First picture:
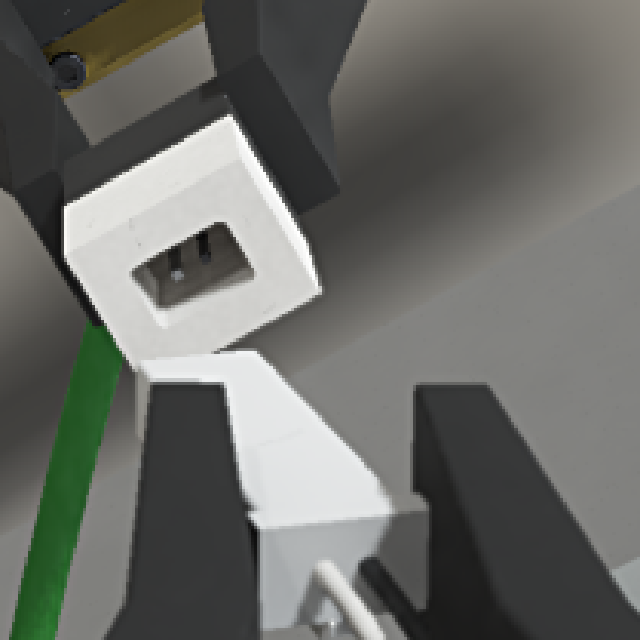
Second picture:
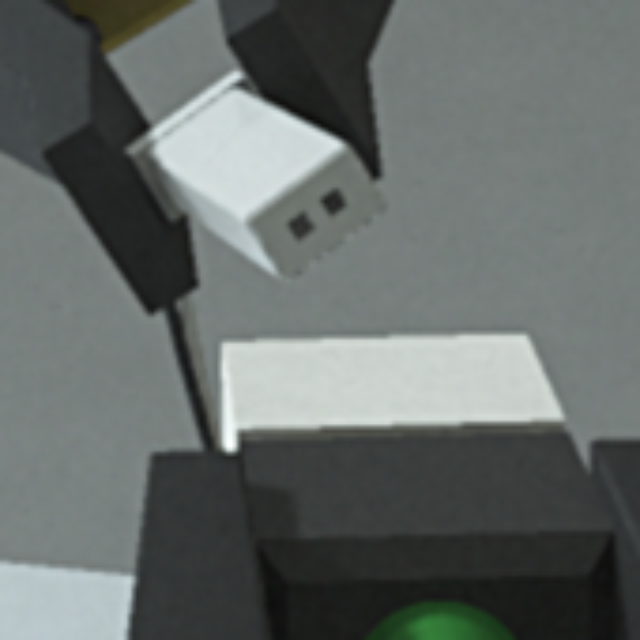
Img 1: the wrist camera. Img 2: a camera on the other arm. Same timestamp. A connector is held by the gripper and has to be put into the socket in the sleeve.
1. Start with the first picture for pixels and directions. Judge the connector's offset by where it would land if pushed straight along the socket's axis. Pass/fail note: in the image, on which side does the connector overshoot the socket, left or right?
Left
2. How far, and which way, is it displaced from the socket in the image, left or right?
1 mm left
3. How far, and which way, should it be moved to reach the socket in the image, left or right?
1 mm right
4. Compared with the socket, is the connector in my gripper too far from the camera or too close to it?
It's too close to the camera.
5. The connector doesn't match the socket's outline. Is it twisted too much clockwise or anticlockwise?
clockwise
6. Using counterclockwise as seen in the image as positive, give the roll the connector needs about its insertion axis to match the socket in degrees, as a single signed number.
31
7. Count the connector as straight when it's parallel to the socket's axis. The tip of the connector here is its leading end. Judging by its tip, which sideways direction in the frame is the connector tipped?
Left
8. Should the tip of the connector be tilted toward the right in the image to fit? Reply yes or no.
yes
